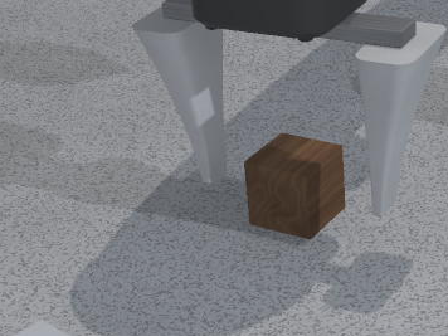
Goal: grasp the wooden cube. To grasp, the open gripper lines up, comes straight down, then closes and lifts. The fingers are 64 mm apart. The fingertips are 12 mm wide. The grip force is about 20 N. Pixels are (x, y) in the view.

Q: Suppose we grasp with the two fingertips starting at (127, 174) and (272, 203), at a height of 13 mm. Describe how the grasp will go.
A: A finger hits the wooden cube on the way in.
